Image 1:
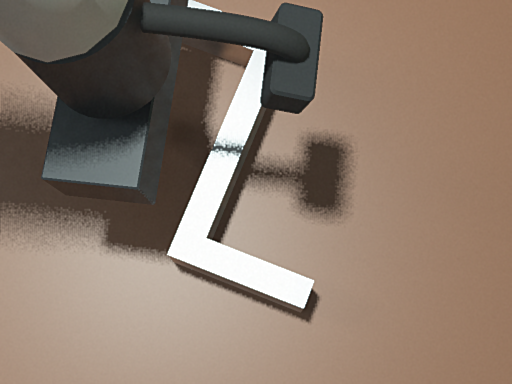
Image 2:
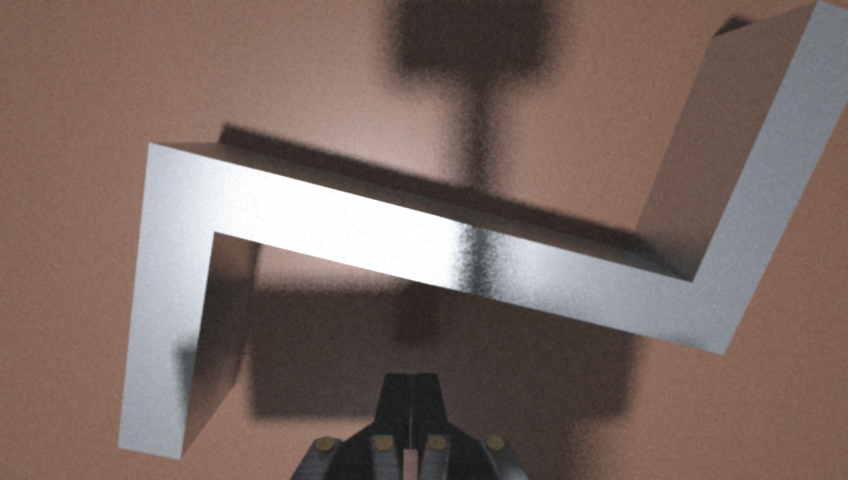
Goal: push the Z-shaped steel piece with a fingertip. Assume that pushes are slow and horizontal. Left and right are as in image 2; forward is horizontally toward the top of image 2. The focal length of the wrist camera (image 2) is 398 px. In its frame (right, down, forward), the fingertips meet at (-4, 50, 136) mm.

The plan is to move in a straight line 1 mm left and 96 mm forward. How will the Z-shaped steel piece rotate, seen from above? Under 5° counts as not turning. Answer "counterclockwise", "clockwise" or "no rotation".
clockwise

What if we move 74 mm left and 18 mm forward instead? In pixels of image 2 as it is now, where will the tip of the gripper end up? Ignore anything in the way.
(183, 339)

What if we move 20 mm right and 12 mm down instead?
(465, 365)

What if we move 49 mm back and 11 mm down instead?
(412, 477)
